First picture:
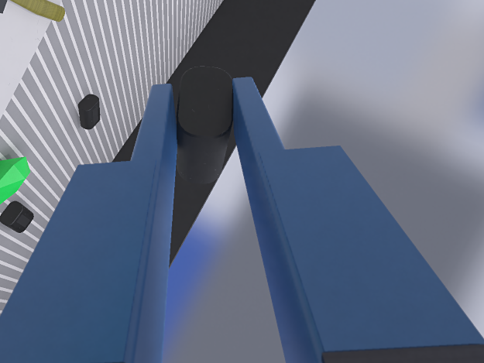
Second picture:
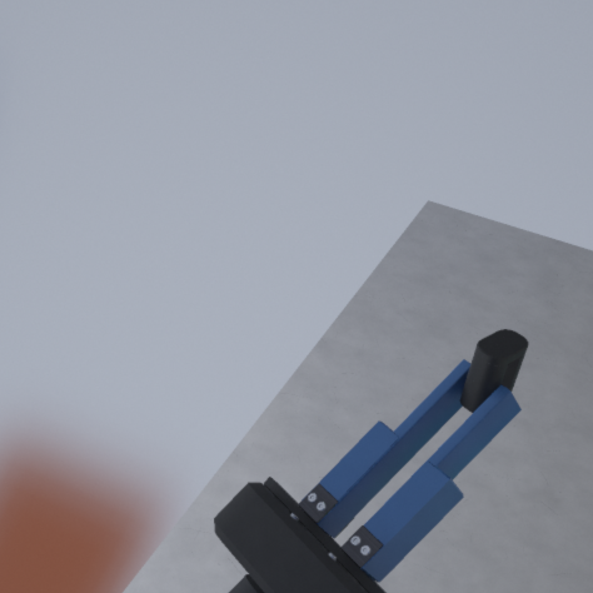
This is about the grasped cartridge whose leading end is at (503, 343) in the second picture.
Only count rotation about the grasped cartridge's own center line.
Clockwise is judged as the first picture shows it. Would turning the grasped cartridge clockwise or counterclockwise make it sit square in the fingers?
counterclockwise
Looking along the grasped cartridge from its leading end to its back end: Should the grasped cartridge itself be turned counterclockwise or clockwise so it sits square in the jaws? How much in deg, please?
clockwise, 7°
